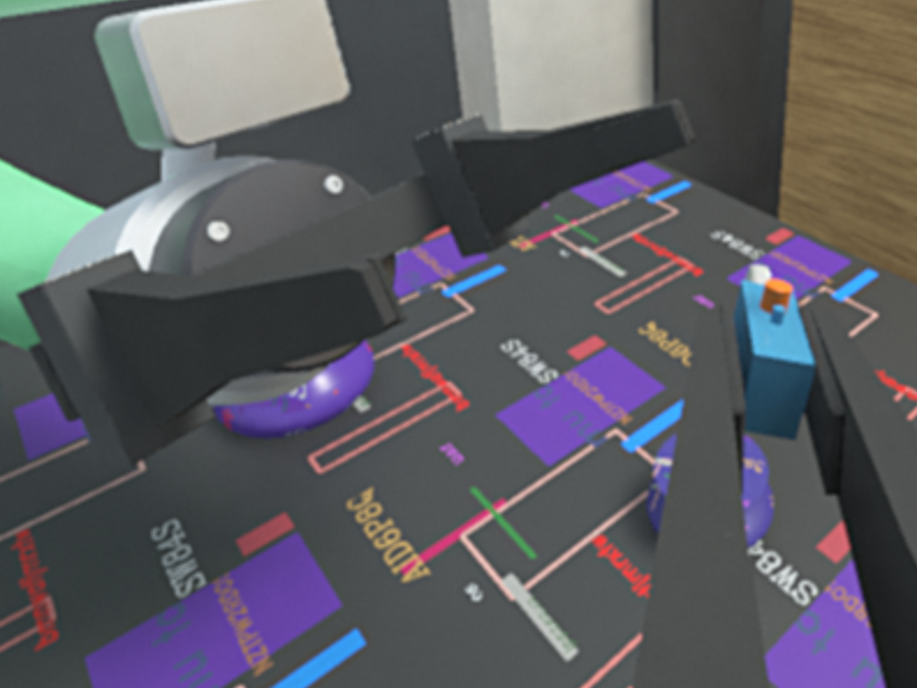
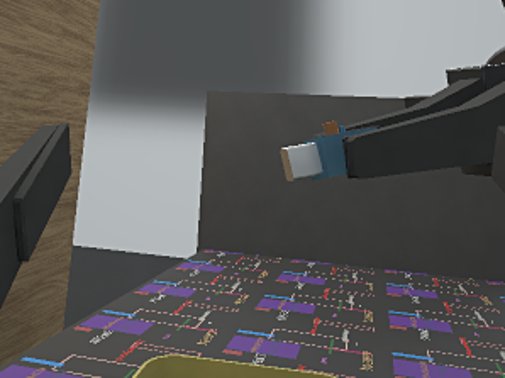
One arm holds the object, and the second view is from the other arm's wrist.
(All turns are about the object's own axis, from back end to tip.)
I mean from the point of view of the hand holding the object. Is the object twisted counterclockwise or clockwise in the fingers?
Clockwise
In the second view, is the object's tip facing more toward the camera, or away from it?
Toward
